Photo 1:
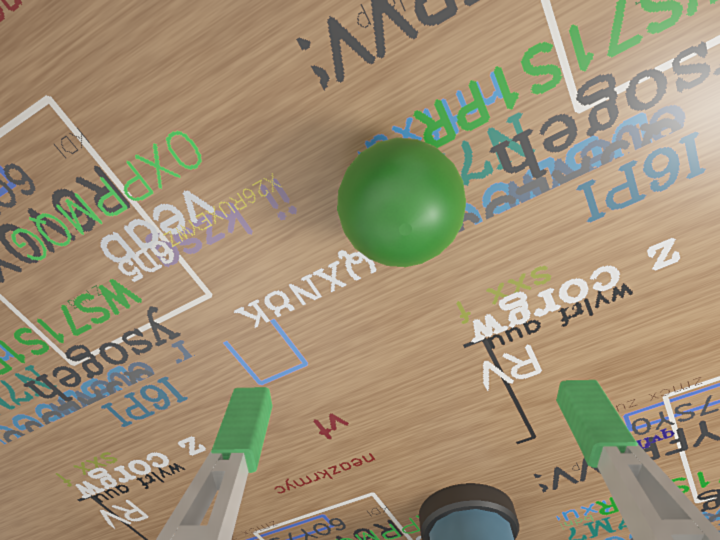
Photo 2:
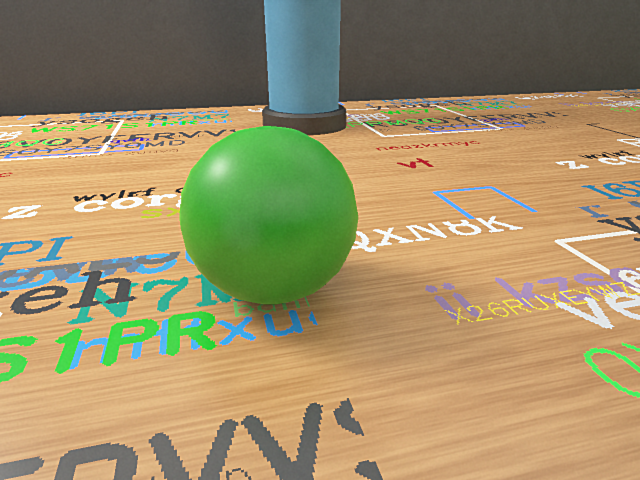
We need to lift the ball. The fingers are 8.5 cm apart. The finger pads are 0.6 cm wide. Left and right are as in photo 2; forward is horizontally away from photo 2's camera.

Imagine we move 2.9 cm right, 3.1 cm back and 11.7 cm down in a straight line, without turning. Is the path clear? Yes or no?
No
